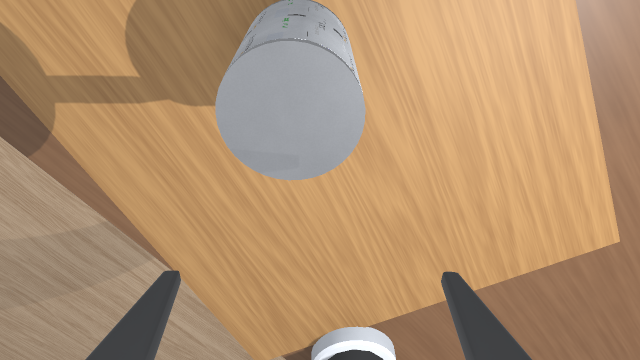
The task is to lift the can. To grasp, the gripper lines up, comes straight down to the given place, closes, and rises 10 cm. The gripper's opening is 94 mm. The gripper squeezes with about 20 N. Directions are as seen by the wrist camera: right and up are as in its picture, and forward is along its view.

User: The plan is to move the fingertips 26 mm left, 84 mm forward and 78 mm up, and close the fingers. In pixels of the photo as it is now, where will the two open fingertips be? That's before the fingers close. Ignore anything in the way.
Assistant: (181, 100) and (353, 102)

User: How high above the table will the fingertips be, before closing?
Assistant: 84 mm

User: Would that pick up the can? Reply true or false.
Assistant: false
